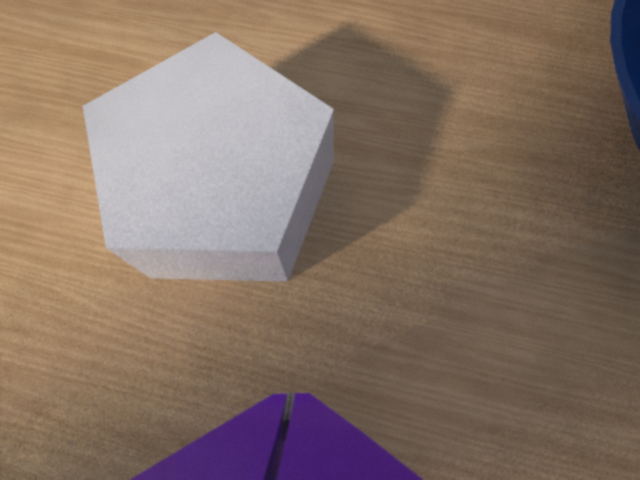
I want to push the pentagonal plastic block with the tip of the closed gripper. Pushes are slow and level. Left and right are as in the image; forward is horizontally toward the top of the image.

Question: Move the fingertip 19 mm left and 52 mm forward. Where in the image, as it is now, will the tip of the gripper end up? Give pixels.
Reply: (238, 240)

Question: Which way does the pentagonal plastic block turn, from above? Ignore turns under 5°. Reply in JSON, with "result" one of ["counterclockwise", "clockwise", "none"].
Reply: {"result": "none"}

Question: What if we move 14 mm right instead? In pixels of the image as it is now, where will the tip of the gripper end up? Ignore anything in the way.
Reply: (338, 402)
